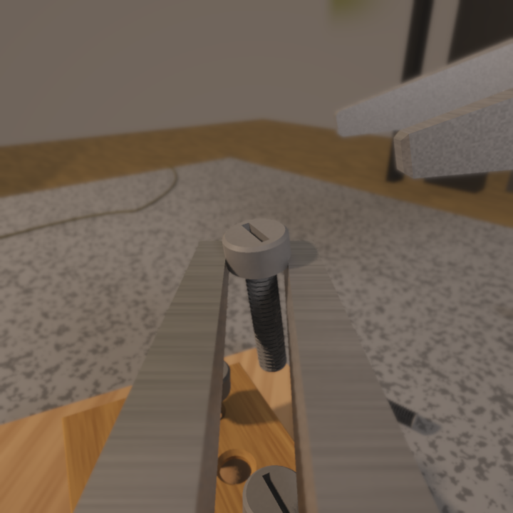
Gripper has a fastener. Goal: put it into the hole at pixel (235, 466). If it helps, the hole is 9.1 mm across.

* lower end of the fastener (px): (272, 362)
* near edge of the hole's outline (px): (234, 481)
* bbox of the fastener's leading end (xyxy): [259, 352, 286, 372]
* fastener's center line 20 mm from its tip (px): (264, 304)
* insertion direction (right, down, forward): [-0.02, 0.90, 0.43]
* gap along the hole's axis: 29.7 mm
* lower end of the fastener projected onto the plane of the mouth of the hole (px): (269, 439)
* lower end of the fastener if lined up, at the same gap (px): (235, 386)

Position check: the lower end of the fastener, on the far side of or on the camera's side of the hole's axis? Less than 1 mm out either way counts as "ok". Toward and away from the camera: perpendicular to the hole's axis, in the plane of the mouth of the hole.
far side

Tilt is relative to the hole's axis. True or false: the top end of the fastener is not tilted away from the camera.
True
